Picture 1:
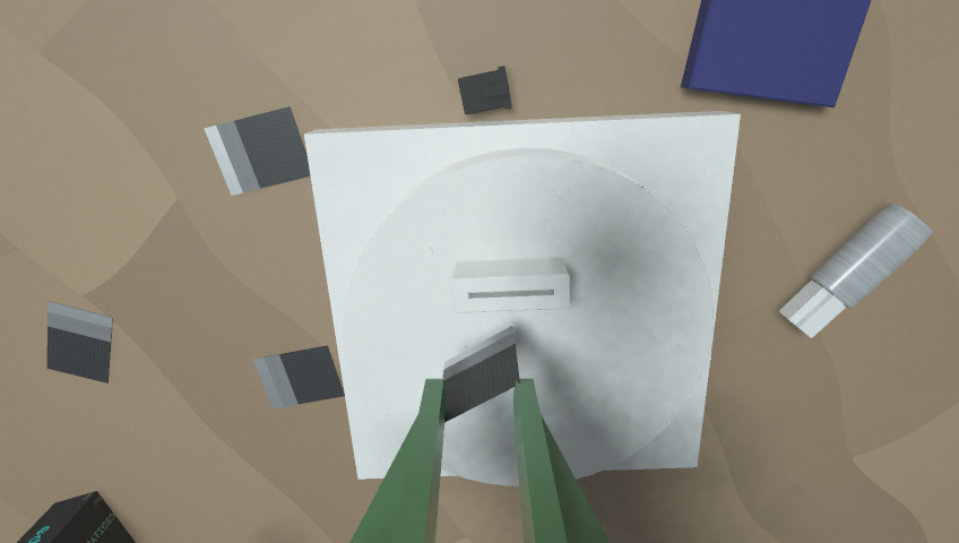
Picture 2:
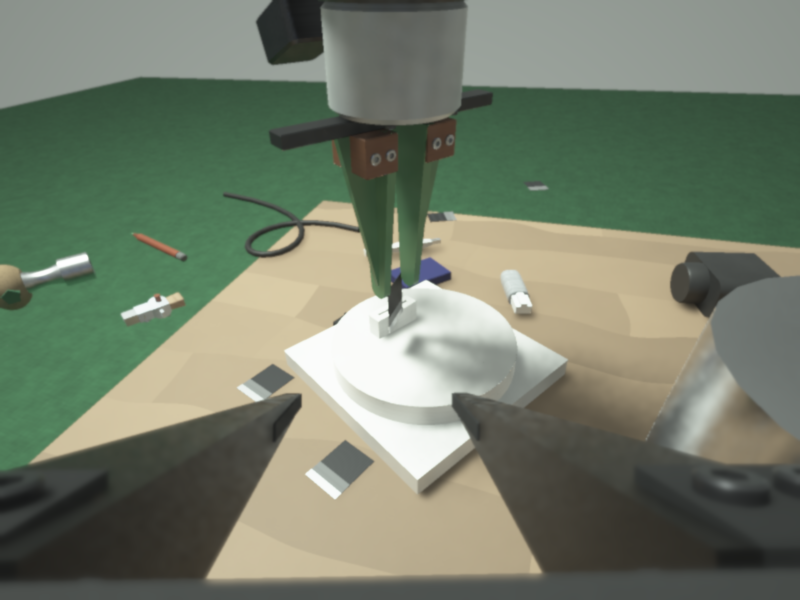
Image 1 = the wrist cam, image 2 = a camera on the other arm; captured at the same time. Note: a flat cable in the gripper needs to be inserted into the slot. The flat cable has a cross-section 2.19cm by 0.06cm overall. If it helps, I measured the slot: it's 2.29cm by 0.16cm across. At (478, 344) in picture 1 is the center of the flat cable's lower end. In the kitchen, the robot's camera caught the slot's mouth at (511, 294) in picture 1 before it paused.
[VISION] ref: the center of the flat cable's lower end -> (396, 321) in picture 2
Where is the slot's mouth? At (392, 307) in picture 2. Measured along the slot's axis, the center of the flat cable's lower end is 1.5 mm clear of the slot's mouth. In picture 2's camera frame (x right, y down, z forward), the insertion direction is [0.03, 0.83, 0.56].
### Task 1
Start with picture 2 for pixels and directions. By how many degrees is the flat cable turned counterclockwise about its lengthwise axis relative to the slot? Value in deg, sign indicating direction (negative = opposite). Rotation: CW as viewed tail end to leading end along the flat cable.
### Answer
29

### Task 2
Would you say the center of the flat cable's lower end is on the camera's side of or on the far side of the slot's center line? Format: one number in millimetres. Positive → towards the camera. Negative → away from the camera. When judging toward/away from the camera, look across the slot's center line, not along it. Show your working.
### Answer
Picture 2: leading end at (396, 321), slot at (392, 307)
Picture 1: leading end at (478, 344), slot at (511, 294)
Let g be the gap along the axis, d the offset away from picture 2's camera, and s the offset to the right in picture 2
s ≈ 1.6 mm
In picture 2 it looks -8.4 mm out along the axis: 0.82 g + 0.57 d = -8.4
In picture 1 it looks 12.5 mm out along the axis: 0.4 g - 0.65 d + 0.65 s = 12.5
Solving: g = 1.4 mm, d = -16.8 mm
=> 16.8

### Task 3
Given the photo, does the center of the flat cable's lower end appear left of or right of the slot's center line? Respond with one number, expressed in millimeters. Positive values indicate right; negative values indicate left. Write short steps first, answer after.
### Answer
Leading end at (396, 321), slot at (392, 307)
Gap along the axis ≈ 1.5 mm
Pushed straight in, it lands at (396, 323)
Its miss has a component of 2.6 px right
Scale that way ≈ 1.65 px/mm
Offset = 2.6 / 1.65 = 1.6 mm
=> 1.6

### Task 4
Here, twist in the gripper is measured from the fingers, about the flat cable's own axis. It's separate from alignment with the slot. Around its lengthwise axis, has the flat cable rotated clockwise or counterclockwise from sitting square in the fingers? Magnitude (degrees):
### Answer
Counterclockwise, 31°

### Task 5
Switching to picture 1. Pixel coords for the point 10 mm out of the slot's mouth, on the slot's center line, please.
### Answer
(513, 310)

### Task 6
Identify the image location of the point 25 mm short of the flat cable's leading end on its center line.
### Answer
(478, 396)

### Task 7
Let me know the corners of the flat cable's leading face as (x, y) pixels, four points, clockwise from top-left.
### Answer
(445, 361), (511, 326), (512, 327), (446, 362)

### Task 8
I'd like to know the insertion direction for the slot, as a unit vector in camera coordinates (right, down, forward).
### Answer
[0.00, -0.36, 0.93]

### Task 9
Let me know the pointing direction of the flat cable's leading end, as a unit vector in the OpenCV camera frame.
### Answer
[0.00, -0.36, 0.93]

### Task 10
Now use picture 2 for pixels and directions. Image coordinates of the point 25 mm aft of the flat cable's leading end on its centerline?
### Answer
(394, 285)

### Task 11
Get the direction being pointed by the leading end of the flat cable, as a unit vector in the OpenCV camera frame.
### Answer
[0.03, 0.83, 0.56]

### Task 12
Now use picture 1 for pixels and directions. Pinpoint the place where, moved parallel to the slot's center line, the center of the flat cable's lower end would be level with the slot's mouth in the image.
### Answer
(478, 342)

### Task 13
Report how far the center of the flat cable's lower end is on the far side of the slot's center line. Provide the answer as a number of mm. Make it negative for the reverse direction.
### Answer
13.9
